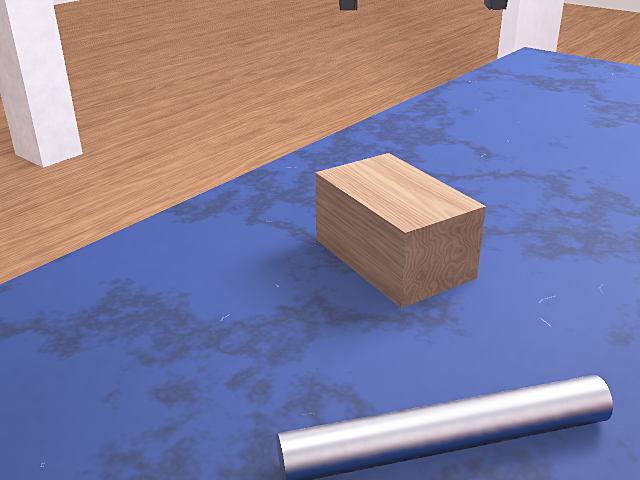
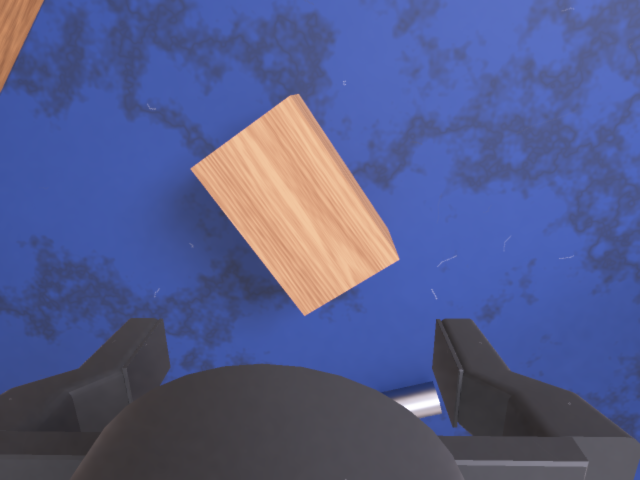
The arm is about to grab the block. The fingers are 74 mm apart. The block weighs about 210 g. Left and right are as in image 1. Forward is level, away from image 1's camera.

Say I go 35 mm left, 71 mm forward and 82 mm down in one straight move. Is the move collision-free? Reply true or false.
true
